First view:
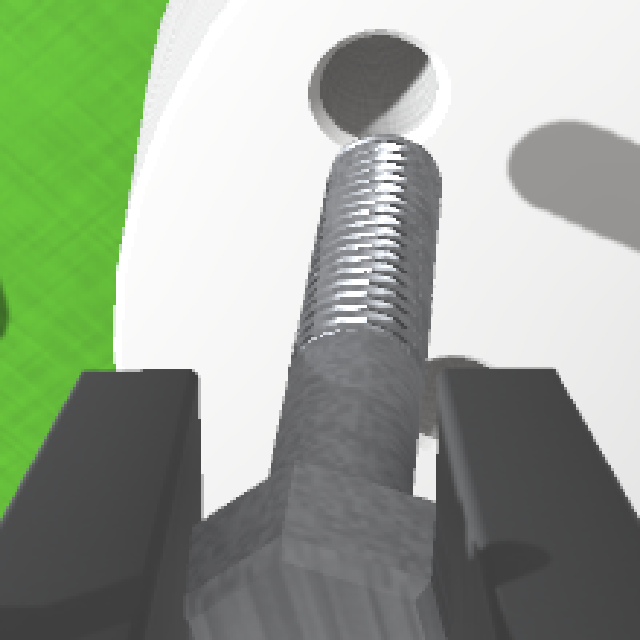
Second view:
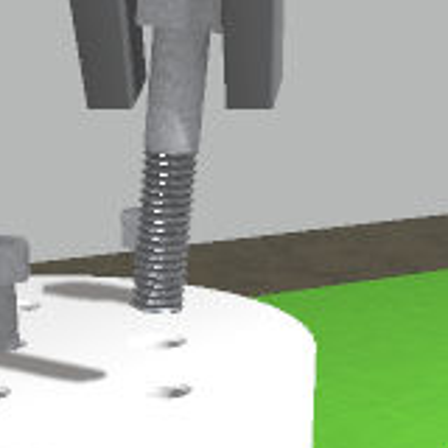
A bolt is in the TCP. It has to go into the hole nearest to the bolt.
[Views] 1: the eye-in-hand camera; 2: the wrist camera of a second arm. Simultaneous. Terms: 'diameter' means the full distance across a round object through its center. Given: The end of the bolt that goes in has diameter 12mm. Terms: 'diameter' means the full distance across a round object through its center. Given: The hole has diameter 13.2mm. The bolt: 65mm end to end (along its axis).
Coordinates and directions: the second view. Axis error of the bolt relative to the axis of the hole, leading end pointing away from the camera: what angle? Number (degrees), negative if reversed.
1
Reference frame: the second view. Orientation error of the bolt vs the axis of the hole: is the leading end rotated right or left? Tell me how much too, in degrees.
left, 6°
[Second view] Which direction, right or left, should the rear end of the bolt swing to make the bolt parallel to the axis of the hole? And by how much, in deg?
left, 6°
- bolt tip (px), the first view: [385, 181]
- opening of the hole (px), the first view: [379, 94]
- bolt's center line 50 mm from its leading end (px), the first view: [336, 512]
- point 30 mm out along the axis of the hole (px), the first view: [389, 242]
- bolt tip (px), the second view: [156, 307]
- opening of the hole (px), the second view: [158, 389]
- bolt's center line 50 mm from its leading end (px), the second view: [179, 61]
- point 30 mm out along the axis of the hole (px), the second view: [155, 255]
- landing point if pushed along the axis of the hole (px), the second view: [158, 389]
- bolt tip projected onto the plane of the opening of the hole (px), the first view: [379, 94]
